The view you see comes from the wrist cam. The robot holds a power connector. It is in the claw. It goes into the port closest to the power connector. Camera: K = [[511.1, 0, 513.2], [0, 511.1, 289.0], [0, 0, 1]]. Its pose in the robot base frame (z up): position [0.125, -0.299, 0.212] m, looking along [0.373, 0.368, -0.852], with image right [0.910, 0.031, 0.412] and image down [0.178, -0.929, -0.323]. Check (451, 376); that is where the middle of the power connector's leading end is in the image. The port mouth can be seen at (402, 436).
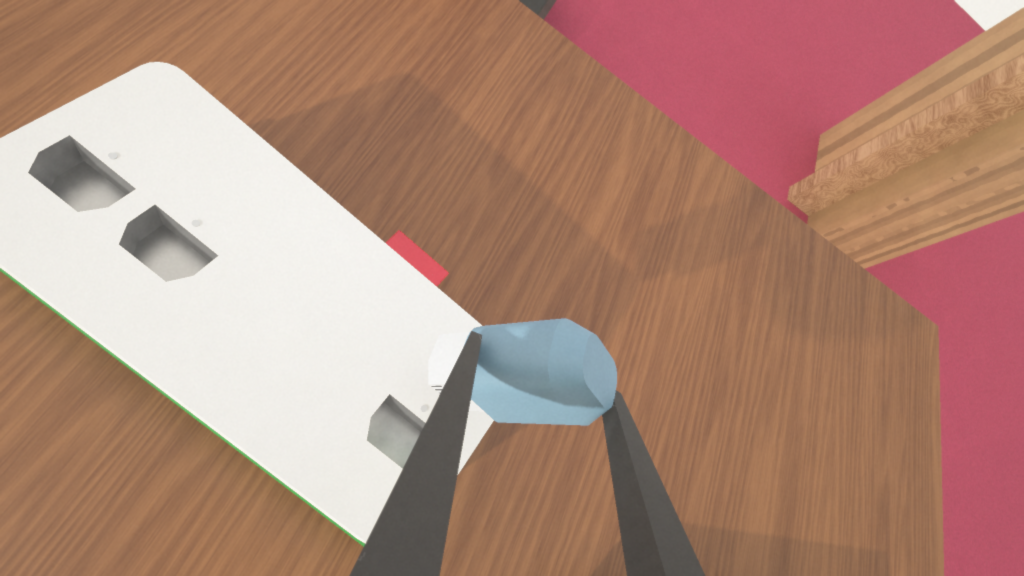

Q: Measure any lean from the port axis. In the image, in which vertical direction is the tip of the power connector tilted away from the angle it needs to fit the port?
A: Up
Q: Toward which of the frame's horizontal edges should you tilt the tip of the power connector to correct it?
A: Toward the bottom edge
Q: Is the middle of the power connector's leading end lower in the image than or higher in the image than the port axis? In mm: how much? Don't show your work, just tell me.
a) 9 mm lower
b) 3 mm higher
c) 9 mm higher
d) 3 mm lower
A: c
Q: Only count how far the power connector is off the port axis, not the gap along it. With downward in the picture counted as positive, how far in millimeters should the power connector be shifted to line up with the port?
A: +9 mm
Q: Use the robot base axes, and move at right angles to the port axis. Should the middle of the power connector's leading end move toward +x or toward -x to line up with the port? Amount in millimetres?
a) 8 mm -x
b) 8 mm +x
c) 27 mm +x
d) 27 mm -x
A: a
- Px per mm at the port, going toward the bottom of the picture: 3.6
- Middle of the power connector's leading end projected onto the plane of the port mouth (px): (436, 385)
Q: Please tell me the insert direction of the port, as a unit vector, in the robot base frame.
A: [0.00, 0.00, -1.00]
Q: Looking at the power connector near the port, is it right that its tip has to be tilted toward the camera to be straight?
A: No
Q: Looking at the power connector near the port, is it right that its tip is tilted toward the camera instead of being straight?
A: Yes
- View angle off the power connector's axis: 50 degrees
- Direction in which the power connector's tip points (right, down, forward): [-0.83, 0.11, 0.54]
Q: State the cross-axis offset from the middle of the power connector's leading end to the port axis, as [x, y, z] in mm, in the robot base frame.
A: [-8.3, -15.3, 0.0]
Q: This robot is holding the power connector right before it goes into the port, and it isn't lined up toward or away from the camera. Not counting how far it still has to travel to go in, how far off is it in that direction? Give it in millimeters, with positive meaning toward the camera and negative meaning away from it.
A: -15 mm
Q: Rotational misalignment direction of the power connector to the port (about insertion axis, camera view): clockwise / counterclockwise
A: counterclockwise
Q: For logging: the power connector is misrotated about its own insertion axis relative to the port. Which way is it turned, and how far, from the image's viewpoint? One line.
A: counterclockwise 12 degrees
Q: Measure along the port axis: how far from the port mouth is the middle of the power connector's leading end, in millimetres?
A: Unclear when looking along the axis: roughly 5 to 21 mm. A side view would settle it.
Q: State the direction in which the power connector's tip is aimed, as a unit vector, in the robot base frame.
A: [-0.54, 0.07, -0.84]
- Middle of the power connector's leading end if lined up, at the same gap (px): (416, 431)
